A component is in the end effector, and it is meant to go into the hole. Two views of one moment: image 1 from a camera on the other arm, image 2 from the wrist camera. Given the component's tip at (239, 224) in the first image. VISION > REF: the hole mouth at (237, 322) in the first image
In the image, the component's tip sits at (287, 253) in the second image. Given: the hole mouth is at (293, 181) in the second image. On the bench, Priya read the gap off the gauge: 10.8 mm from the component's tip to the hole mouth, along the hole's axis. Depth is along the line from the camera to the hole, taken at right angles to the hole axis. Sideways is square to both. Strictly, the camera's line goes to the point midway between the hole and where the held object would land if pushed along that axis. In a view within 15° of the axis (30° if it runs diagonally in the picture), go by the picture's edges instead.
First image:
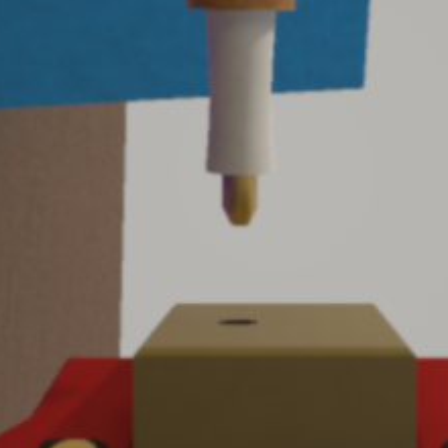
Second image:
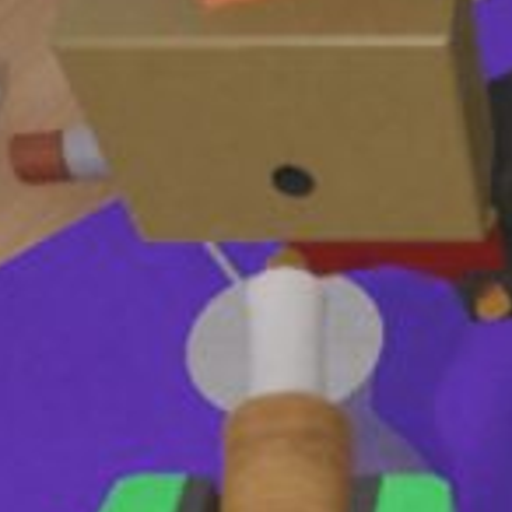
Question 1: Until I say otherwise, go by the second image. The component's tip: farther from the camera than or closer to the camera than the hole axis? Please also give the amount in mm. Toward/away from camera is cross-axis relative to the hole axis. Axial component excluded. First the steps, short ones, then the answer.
The second image: tip at (287, 253), hole at (293, 181)
The first image: tip at (239, 224), hole at (237, 322)
Let g be the gap along the axis, d the offset away from the second image's camera, and s the offset to the right in the second image
s ≈ 0.9 mm
In the second image it looks 7.0 mm out along the axis: 0.69 g + 0.72 d = 7.0
In the first image it looks 10.6 mm out along the axis: 0.99 g + 0.05 d - 0.12 s = 10.6
Solving: g = 10.9 mm, d = -0.7 mm
So: Closer, 0.7 mm

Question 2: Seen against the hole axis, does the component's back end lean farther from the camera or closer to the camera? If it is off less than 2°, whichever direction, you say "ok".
Closer

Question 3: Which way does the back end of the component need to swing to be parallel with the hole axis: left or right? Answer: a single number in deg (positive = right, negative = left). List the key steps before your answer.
Tip at (287, 253)
30 mm back along its center line: (290, 492)
If it were straight, that would be at (236, 497)
The difference has a component of 51.3 px right
At about 11.88 px/mm, that's 51.3 / 11.88 = 4.3 mm
Its back end leans asin(4.3 / 30) = 8° that way, so its tip points left
So: -8
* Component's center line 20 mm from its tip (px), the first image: (240, 40)
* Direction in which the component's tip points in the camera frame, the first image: [-0.01, 0.99, 0.15]
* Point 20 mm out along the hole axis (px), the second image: (262, 323)
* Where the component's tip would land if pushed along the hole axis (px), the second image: (302, 179)
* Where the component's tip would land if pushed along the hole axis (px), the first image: (239, 323)
